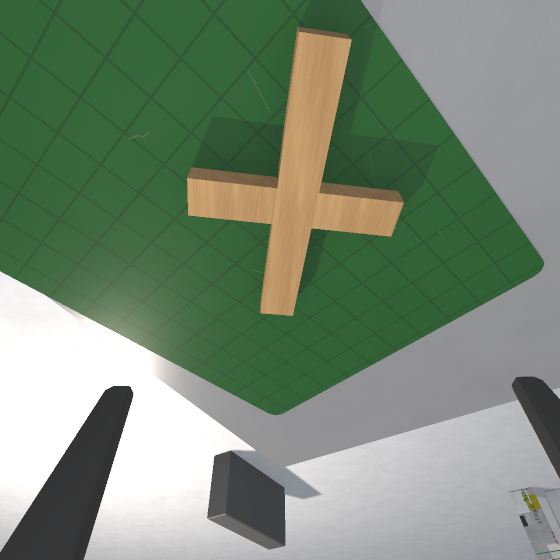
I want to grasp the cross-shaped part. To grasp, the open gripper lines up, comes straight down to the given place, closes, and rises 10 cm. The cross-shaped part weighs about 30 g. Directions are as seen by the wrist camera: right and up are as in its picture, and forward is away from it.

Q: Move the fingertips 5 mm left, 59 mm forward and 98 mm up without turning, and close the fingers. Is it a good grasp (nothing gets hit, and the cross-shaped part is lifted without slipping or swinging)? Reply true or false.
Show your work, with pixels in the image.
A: Open fingertips: (173, 118) and (418, 111)
Their height above the table: 5 mm
Way in: clear.
The fingers overlap it by 6 mm from their tips.
Width at the pads: 19 mm
Once gripped, the pads press on it about 5° from head-on.
Weight: about 30 g
Center of mass: (294, 203), 42 mm horizontally from the middle of where it's gripped
The pads can hold that.
Answer: true

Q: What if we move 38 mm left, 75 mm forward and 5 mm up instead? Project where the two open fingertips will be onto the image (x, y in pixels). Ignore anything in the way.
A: (110, 334) and (333, 329)

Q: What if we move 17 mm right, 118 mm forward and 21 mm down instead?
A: (239, 369) and (420, 365)

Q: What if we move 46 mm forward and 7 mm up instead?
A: (176, 338) and (443, 332)

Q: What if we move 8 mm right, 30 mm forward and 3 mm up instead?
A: (187, 358) and (485, 351)
